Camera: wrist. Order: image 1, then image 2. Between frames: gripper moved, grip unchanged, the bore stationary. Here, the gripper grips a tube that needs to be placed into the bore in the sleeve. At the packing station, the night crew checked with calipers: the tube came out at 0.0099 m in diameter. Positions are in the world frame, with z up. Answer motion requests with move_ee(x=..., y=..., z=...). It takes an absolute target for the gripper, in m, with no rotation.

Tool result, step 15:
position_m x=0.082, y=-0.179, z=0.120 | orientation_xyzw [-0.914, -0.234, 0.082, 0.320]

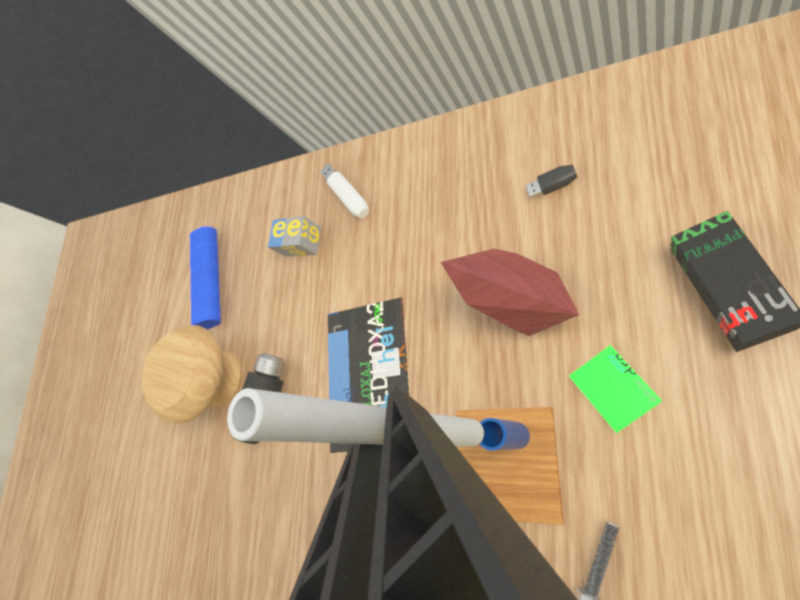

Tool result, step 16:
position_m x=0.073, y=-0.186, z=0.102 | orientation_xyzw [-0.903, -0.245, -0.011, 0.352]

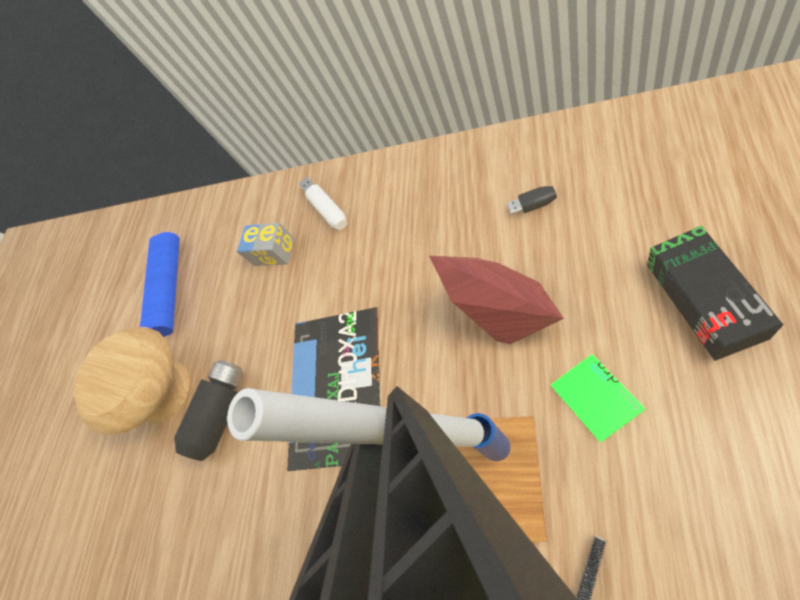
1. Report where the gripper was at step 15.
x=0.082, y=-0.179, z=0.120

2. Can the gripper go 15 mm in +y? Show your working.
Now at x=0.073, y=-0.186, z=0.102
Move by x=0.000, y=0.015, z=0.000
x: 0.073 + 0.000 = 0.073
y: -0.186 + 0.015 = -0.171
z: 0.102 + 0.000 = 0.102
So: move_ee(x=0.073, y=-0.171, z=0.102)
